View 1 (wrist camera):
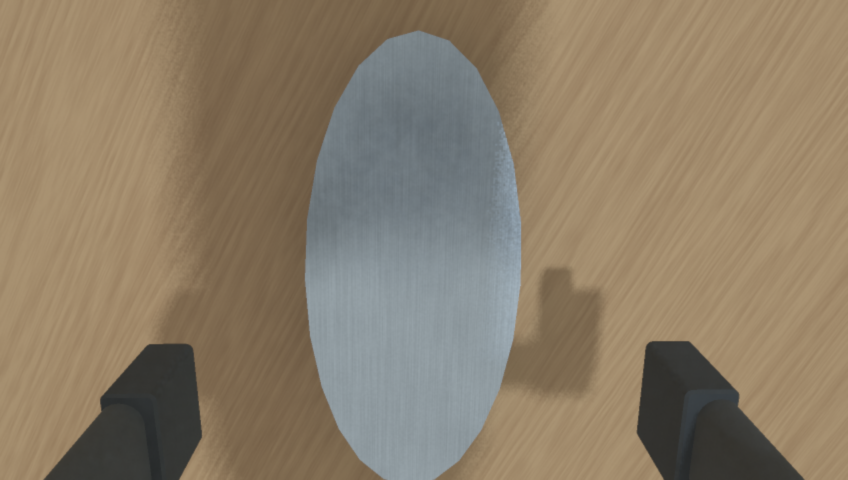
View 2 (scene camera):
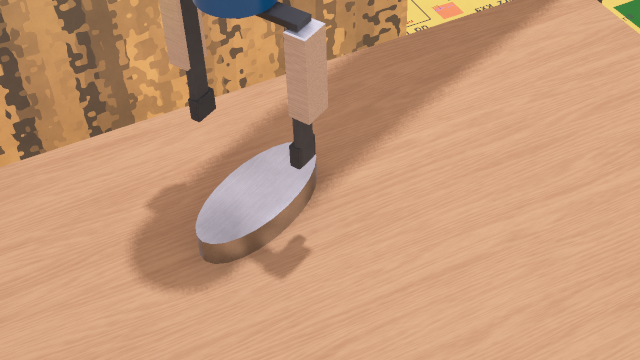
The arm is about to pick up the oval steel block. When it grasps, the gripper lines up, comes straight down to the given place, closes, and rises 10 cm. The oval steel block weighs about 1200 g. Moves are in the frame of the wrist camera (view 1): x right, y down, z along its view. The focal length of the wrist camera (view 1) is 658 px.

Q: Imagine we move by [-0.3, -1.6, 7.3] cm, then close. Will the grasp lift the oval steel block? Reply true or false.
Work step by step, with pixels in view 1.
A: Open fingertips: [269, 285] and [552, 284]
Their height above the table: 0.9 cm
Way in: clear.
The fingers overlap it by 1.4 cm from their tips.
Width at the pads: 6.1 cm
Once gripped, the pads press on it head-on.
Weight: about 1200 g
Center of mass: [413, 267], 0.7 cm horizontally from the middle of where it's gripped
The pads can hold that.
Answer: true
